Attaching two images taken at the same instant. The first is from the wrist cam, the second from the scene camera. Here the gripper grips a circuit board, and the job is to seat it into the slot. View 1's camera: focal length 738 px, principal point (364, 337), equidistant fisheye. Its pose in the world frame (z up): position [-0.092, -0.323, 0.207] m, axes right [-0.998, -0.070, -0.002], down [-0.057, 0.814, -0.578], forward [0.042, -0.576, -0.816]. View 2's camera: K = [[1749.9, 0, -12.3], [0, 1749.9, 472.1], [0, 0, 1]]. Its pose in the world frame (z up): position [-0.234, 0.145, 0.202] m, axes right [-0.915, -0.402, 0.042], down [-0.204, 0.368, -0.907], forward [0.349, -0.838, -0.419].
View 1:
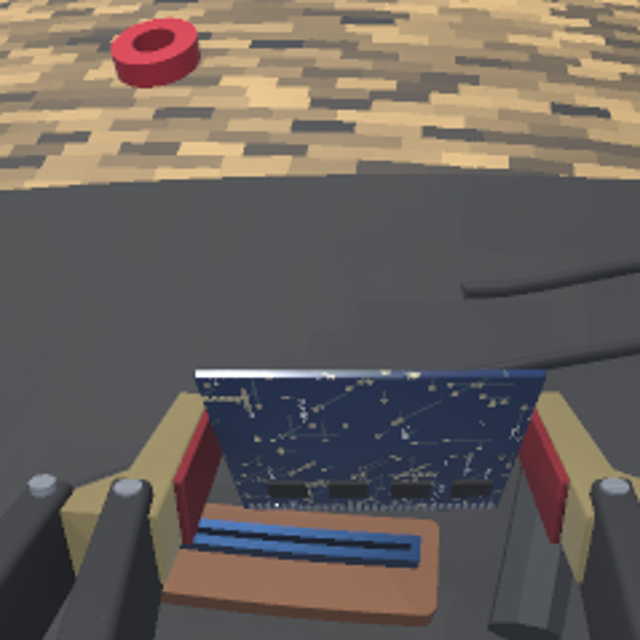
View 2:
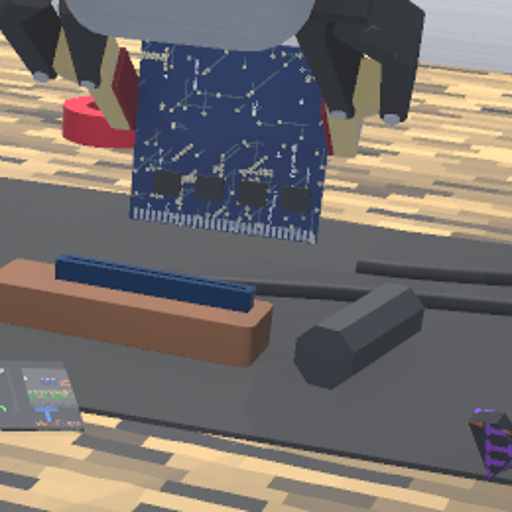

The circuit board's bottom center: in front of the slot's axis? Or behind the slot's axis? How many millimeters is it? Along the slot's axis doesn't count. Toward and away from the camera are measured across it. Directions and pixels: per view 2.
1.8 mm in front
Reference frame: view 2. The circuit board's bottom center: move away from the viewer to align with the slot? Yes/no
Yes
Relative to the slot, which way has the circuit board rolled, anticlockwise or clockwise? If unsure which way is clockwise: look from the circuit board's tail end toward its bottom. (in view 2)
Anticlockwise
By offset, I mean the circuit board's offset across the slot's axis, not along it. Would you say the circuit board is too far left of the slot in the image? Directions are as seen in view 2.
No
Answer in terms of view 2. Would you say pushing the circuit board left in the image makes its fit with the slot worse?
No
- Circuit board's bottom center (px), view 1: (370, 507)
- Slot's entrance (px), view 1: (292, 539)
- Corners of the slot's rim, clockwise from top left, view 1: (181, 524), (409, 543), (408, 551), (180, 532)
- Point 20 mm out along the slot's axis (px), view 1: (285, 511)
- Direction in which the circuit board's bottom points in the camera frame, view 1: [0.01, 0.58, 0.81]
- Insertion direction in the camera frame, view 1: [0.00, 0.58, 0.82]
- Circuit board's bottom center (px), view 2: (221, 230)
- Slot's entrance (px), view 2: (154, 272)
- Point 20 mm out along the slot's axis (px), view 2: (159, 214)
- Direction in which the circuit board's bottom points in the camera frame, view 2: [-0.04, 0.91, 0.42]
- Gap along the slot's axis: 16.6 mm
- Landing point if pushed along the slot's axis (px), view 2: (216, 279)
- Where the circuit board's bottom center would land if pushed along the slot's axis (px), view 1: (370, 531)
